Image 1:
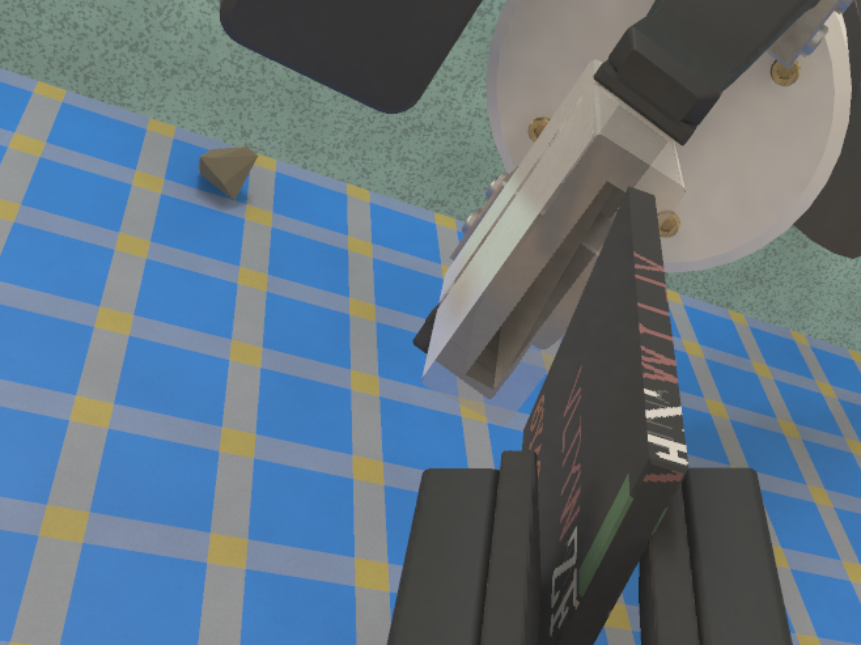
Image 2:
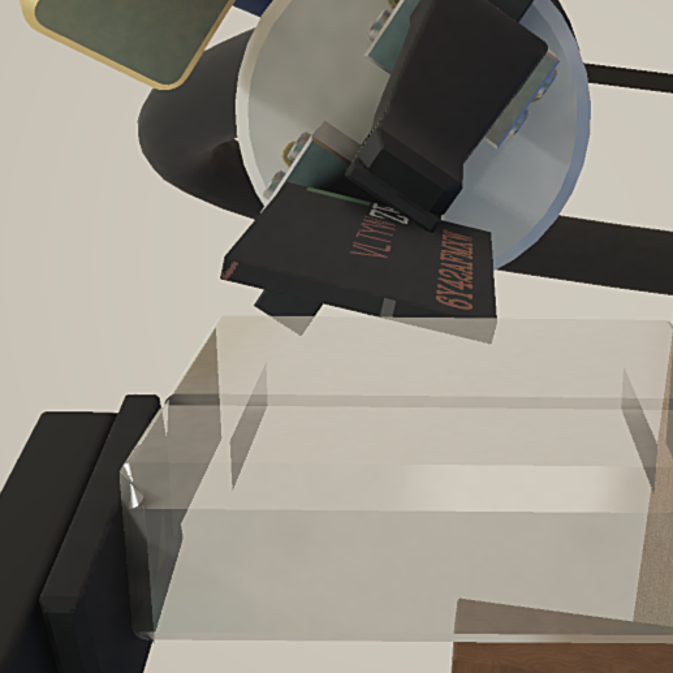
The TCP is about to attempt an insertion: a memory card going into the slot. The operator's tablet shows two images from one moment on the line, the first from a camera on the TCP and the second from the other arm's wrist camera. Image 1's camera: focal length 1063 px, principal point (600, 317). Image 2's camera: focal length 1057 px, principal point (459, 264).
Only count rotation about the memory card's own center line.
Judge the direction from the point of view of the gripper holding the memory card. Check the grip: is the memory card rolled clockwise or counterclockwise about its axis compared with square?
clockwise
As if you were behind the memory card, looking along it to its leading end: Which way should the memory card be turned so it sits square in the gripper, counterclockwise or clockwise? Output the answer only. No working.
counterclockwise
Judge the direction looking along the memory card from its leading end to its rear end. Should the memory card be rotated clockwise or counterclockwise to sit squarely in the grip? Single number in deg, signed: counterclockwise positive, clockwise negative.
-21
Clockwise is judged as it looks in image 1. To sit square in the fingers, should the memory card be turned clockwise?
no
